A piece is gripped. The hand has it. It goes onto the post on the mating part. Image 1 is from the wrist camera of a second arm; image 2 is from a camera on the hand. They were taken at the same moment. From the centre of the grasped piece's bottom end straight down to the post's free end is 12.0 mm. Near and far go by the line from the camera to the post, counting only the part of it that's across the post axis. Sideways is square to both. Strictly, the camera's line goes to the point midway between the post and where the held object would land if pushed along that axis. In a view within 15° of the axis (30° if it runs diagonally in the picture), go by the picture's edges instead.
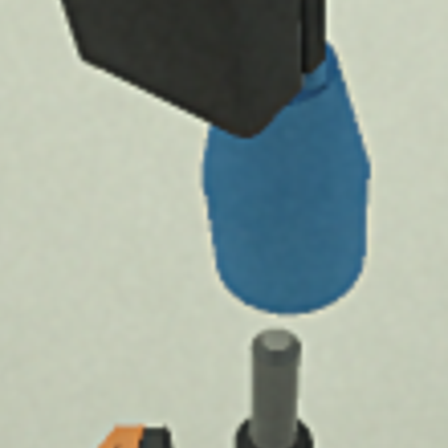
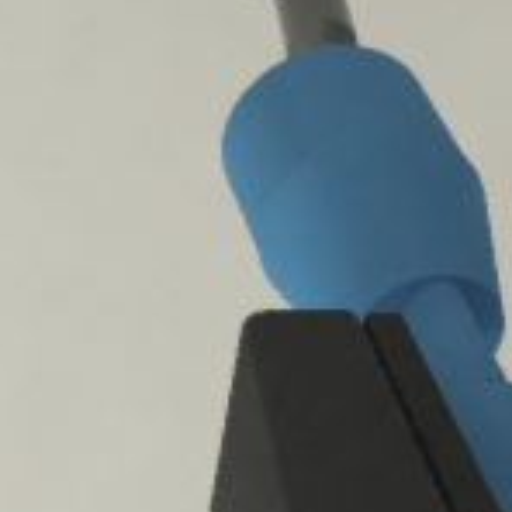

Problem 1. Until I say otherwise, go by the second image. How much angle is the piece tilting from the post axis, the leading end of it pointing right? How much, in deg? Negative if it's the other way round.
-7

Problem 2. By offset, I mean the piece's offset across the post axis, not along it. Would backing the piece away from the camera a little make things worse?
No
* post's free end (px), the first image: (276, 340)
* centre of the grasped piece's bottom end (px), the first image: (290, 253)
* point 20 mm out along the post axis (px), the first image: (281, 201)
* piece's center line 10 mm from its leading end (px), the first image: (286, 187)
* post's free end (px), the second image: (324, 58)
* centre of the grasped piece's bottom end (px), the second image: (323, 135)
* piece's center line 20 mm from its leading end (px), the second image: (404, 292)
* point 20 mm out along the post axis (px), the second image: (359, 199)
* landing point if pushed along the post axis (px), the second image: (304, 54)
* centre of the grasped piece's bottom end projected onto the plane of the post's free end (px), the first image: (286, 332)

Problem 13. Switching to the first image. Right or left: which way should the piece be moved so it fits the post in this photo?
left
